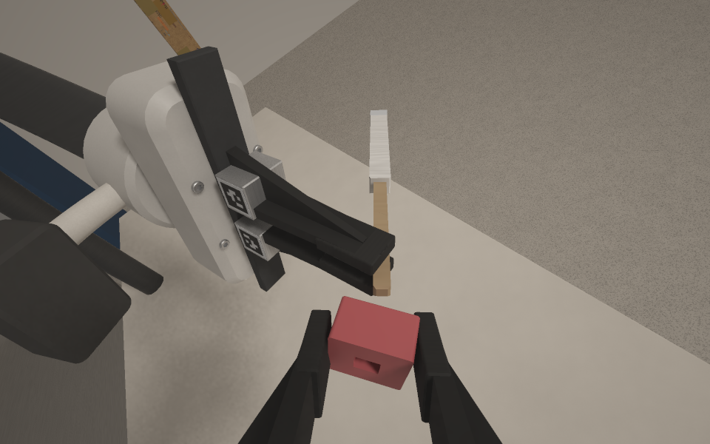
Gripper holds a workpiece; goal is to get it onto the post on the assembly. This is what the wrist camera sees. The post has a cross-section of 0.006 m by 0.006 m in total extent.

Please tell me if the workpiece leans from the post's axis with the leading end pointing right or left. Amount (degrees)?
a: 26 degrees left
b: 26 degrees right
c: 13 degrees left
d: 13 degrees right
d

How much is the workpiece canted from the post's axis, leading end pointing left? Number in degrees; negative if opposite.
-13

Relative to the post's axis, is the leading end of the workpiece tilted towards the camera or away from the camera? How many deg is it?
1 degree towards

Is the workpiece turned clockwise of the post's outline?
Yes.

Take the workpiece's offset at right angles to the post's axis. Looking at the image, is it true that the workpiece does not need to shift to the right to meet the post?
No

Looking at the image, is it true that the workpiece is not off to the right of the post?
Yes

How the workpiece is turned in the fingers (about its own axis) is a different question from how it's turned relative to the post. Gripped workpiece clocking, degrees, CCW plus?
-5°

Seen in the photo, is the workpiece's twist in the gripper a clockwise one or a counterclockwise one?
It's a clockwise twist.

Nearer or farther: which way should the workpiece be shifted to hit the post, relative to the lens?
Nearer

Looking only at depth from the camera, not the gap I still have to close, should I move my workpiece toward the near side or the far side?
Toward the near side.
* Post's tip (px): (381, 292)
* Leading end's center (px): (376, 323)
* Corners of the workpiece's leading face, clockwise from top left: (342, 294), (420, 316), (406, 349), (340, 330)
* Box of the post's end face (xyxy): [375, 289, 388, 296]
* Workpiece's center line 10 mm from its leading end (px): (369, 353)
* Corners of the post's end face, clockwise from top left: (375, 289), (388, 289), (387, 296), (375, 296)
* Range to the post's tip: 11.2 cm
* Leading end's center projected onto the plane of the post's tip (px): (376, 296)
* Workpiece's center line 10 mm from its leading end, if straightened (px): (376, 354)
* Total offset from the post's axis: 3 mm
